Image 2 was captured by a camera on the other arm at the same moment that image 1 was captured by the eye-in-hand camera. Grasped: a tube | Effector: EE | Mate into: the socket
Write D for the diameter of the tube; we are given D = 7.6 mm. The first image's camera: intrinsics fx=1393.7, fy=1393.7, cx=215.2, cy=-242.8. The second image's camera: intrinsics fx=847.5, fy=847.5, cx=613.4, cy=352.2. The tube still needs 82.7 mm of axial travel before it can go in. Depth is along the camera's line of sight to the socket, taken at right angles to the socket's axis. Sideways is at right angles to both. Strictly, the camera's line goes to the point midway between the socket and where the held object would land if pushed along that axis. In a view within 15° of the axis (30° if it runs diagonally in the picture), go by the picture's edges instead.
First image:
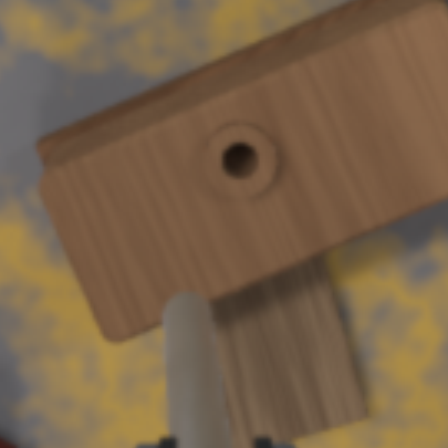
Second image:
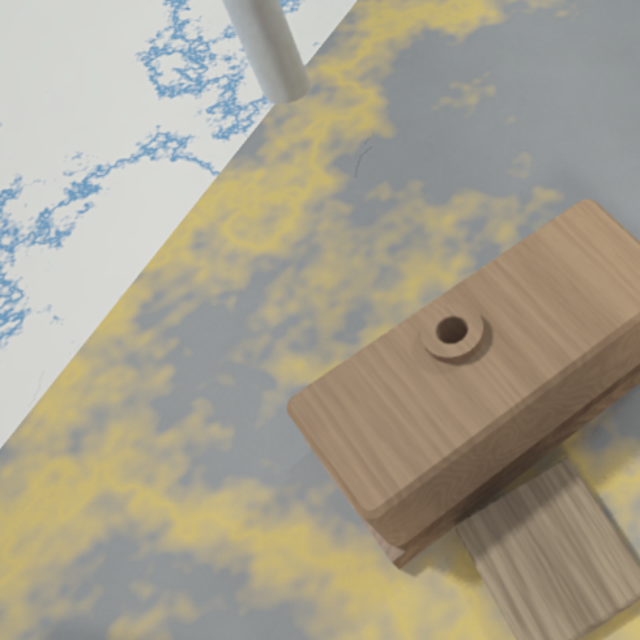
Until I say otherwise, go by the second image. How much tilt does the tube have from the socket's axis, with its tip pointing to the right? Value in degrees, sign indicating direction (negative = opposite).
-4
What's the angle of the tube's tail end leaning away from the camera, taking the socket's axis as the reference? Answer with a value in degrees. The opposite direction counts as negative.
3
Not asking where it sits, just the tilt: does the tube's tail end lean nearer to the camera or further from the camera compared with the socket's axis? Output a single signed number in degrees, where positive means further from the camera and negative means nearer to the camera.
3
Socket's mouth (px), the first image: [240, 161]
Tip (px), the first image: [187, 316]
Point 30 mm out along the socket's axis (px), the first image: [242, 206]
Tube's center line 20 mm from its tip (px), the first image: [192, 364]
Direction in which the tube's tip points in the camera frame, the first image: [-0.05, 0.06, 1.00]
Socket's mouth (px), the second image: [451, 329]
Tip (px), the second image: [286, 87]
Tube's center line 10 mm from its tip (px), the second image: [265, 35]
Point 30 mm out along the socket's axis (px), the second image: [422, 260]
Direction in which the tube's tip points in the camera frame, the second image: [0.01, 0.55, 0.84]
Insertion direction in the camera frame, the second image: [0.04, 0.48, 0.87]
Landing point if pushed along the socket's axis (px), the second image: [414, 339]
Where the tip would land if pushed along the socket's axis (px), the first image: [195, 161]
